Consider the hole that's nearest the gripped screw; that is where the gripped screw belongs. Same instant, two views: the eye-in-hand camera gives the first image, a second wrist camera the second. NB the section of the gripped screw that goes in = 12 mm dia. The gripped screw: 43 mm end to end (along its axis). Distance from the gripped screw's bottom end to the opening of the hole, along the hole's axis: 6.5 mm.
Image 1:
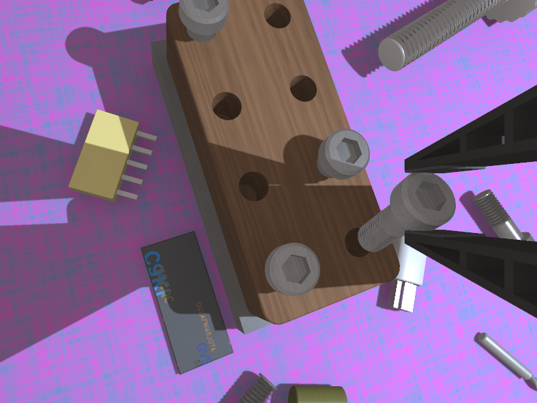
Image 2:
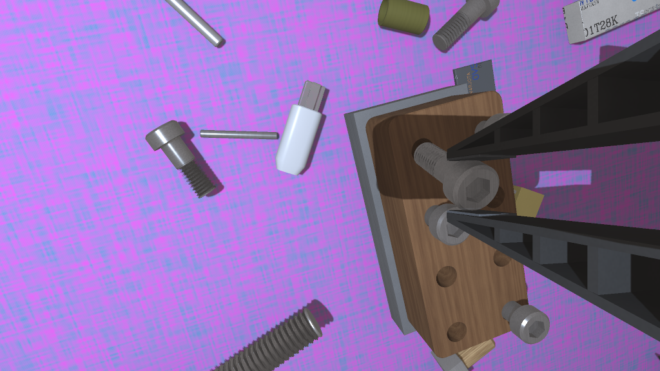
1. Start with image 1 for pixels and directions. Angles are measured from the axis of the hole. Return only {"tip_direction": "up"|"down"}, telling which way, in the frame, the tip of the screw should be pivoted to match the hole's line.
{"tip_direction": "up"}

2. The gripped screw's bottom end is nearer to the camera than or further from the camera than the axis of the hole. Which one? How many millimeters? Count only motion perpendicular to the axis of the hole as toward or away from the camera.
Further, 2.4 mm

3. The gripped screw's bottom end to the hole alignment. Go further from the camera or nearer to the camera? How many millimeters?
Nearer, 2.4 mm

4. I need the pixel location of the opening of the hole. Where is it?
(358, 242)

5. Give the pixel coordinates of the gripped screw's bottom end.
(370, 238)

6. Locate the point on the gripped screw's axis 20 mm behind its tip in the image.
(395, 221)

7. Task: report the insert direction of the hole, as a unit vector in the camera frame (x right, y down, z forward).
[-0.23, 0.18, 0.96]

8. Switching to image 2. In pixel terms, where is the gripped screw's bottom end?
(425, 153)

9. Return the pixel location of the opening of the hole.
(423, 150)

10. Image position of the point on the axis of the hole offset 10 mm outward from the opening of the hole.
(433, 152)

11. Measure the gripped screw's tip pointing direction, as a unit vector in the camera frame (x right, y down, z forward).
[-0.21, -0.39, 0.90]

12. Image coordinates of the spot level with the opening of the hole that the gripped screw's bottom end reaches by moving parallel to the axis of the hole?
(418, 152)

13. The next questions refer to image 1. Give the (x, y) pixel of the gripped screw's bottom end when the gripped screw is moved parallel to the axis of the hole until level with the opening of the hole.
(363, 239)
